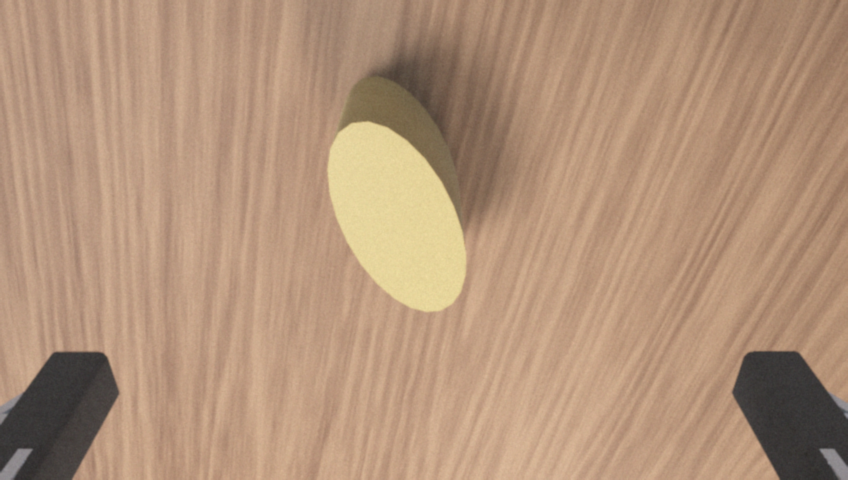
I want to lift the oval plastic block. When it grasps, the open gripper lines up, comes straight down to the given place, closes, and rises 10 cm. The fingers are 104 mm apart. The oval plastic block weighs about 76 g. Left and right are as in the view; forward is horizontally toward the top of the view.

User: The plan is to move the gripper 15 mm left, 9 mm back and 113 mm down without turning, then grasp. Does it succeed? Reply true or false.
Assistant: true

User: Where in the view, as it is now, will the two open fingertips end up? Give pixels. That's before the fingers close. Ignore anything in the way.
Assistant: [217, 151] and [540, 150]

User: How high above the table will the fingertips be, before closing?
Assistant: 24 mm
